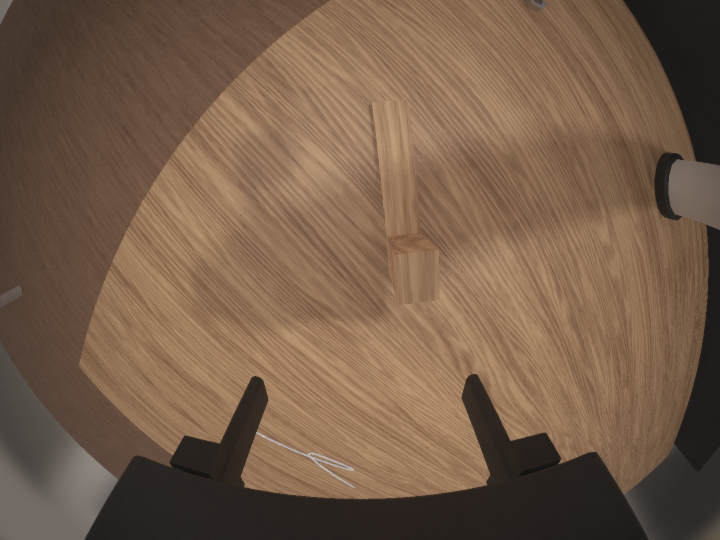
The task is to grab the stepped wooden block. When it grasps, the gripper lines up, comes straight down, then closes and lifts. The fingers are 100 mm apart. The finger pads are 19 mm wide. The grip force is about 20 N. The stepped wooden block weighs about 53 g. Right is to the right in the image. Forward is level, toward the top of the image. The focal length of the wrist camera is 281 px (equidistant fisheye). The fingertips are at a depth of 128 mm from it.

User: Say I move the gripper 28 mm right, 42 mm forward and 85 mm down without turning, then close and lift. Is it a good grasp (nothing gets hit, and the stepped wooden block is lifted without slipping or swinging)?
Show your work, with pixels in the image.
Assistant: Open fingertips: (332, 261) and (471, 260)
Their height above the table: 41 mm
Way in: clear.
The fingers overlap it by 24 mm from their tips.
Width at the pads: 28 mm
Once gripped, the pads press on it head-on.
Weight: about 53 g
Center of mass: (406, 231), 17 mm horizontally from the middle of where it's gripped
The pads can hold that.
Answer: Yes

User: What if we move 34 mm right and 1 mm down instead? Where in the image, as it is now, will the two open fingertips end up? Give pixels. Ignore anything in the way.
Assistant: (333, 393) and (519, 379)

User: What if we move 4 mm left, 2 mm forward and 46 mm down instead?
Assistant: (280, 339) and (437, 337)
